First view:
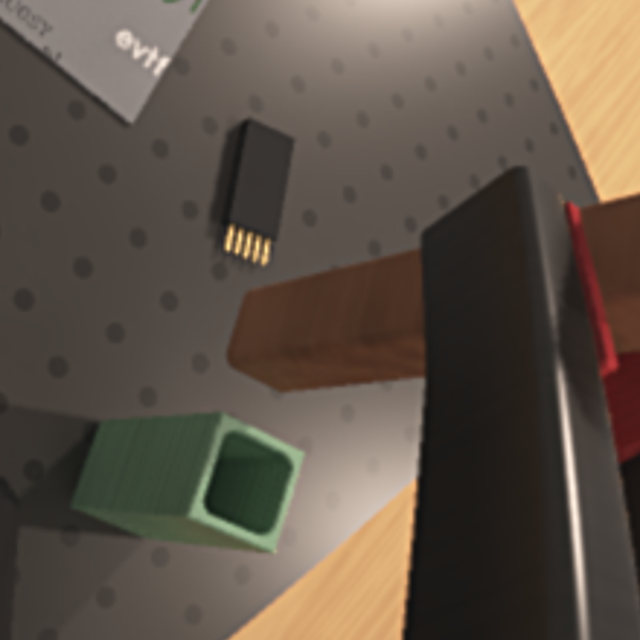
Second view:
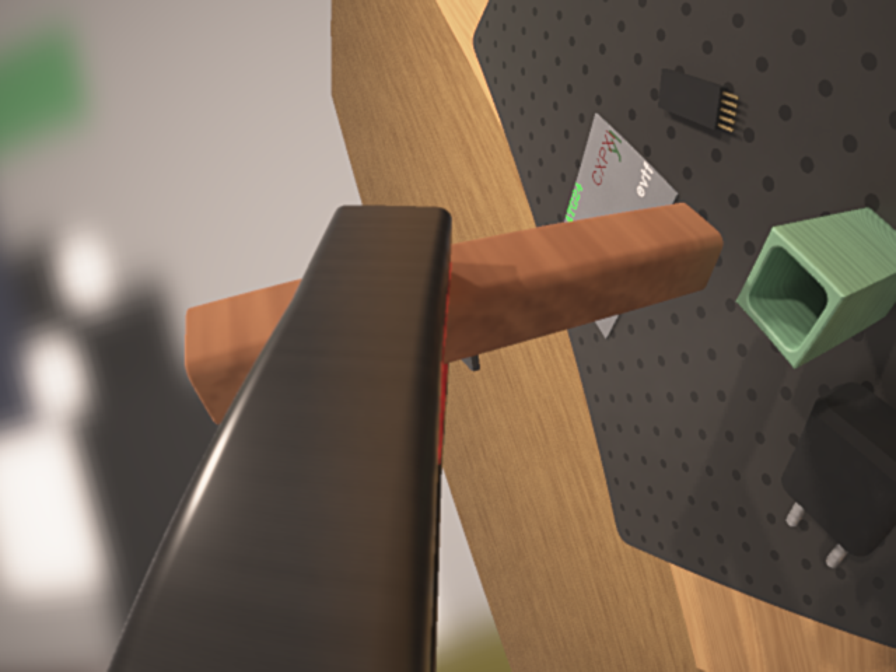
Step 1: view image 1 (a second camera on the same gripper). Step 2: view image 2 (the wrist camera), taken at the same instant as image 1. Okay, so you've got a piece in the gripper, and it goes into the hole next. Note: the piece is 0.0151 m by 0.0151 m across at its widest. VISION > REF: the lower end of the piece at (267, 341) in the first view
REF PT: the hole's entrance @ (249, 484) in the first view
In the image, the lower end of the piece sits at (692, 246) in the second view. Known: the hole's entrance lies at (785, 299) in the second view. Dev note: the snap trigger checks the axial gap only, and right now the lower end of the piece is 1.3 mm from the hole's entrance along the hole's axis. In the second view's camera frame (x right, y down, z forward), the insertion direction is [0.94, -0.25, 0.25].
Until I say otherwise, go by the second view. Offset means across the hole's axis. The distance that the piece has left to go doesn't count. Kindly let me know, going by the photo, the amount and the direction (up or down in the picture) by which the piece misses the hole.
Up, 15.1 mm
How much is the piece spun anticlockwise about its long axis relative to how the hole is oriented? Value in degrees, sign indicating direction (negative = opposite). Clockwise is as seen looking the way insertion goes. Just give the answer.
1.5
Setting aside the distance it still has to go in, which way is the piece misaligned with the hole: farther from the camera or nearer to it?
Farther
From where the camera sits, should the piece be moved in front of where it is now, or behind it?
in front
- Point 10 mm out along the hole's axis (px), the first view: (284, 484)
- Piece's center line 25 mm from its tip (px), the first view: (361, 325)
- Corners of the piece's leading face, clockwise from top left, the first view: (246, 284), (310, 320), (288, 397), (221, 363)
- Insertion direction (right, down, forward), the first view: [-0.60, 0.18, 0.78]
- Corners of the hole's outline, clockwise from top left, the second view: (774, 241), (831, 297), (792, 356), (743, 301)
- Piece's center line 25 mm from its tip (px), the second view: (601, 267)
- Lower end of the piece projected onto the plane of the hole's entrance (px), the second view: (696, 245)
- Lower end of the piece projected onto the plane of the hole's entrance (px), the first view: (263, 342)
